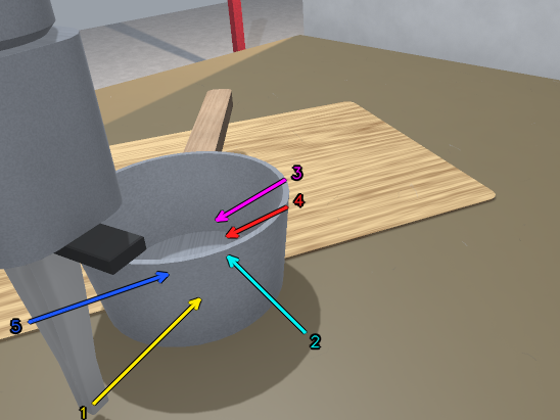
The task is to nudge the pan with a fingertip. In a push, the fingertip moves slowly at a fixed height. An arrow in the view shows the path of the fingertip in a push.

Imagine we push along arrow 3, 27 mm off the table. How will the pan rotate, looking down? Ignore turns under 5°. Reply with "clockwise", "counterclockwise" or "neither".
neither
